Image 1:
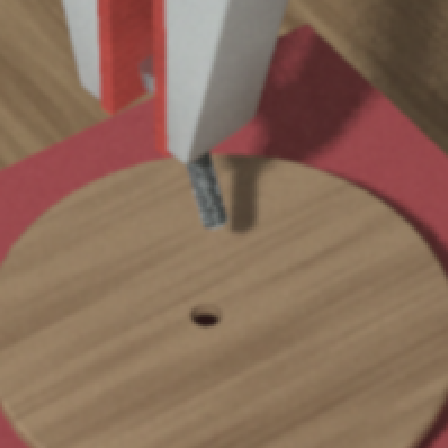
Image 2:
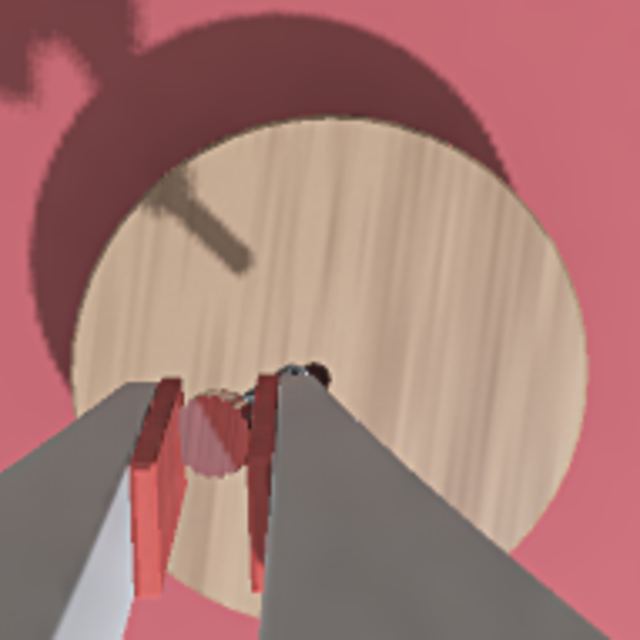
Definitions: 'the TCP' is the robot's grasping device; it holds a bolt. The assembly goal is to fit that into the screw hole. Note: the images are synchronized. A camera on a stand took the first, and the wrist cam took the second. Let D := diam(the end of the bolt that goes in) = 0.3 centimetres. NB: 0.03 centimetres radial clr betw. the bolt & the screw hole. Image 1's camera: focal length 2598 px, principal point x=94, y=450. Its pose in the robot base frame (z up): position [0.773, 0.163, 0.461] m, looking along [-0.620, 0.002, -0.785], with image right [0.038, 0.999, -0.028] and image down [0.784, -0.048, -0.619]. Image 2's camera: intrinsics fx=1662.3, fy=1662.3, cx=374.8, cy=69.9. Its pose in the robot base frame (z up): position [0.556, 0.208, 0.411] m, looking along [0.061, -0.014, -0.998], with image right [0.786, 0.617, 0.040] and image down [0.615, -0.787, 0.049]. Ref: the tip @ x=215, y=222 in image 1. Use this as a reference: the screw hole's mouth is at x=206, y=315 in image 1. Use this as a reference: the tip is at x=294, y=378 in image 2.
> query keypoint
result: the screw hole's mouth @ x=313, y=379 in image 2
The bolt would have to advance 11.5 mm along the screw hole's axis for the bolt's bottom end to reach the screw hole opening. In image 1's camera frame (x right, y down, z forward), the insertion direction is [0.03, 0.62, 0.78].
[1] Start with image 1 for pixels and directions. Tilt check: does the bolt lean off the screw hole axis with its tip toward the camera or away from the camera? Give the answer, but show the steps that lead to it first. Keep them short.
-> Tip at x=215, y=222
10 mm back along its center line: x=194, y=146
If it were straight, that would be at x=216, y=158
The difference has a component of 15.5 px away from the camera
At about 6.69 px/mm, that's 15.5 / 6.69 = 2.3 mm
Its back end leans asin(2.3 / 10) = 13° that way, so its tip points toward the camera
=> Toward

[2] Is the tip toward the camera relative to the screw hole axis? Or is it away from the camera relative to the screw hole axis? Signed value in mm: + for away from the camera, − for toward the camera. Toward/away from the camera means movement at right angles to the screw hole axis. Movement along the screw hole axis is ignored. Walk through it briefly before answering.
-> Image 1: tip at x=215, y=222, screw hole at x=206, y=315
Image 2: tip at x=294, y=378, screw hole at x=313, y=379
Let g be the gap along the axis, d the offset away from image 1's camera, and s the offset to the right in image 1
s ≈ 0.9 mm
In image 1 it looks 10.1 mm out along the axis: 0.66 g + 0.75 d = 10.1
In image 2 it looks -0.2 mm out along the axis: 0.23 g - 0.66 d - 0.71 s = -0.2
Solving: g = 11.5 mm, d = 3.3 mm
=> 3.3

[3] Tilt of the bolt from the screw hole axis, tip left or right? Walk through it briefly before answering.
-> Tip at x=215, y=222
10 mm back along its center line: x=194, y=146
If it were straight, that would be at x=216, y=158
The difference has a component of 21.5 px left
At about 9.38 px/mm, that's 21.5 / 9.38 = 2.3 mm
Its back end leans asin(2.3 / 10) = 13° that way, so its tip points right
=> Right
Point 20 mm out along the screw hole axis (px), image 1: x=207, y=190
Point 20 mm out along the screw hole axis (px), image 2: x=314, y=431
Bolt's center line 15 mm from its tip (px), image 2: x=237, y=418
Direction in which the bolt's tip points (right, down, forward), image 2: [0.29, -0.06, 0.96]
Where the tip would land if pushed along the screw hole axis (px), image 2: x=295, y=351
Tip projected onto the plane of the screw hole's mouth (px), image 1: x=214, y=292
